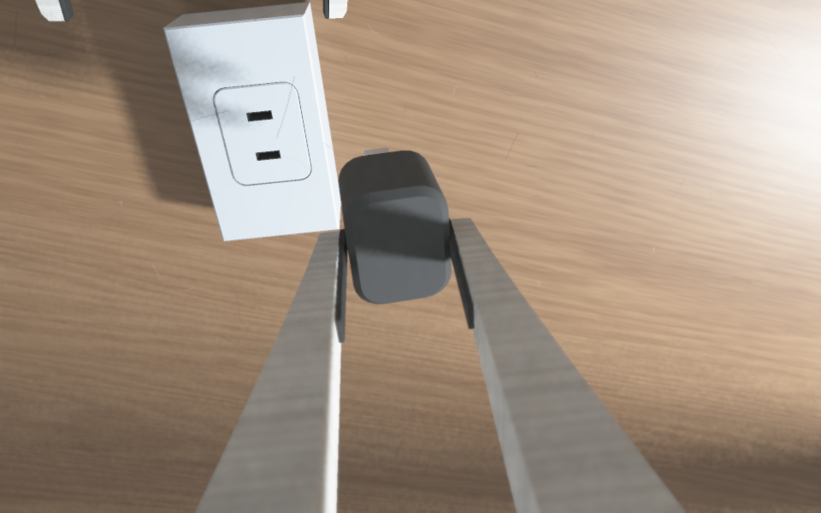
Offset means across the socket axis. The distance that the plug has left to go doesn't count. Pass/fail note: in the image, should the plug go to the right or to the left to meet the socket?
To the left
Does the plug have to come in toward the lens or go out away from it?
out
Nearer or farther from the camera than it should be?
nearer
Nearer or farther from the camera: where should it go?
farther
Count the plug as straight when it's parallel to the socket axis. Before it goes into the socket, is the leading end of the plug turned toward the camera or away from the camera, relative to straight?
away
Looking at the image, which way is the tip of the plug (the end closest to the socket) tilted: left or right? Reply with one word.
left
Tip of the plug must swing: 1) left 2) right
2
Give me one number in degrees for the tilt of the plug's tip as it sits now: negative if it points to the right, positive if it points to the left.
+5°
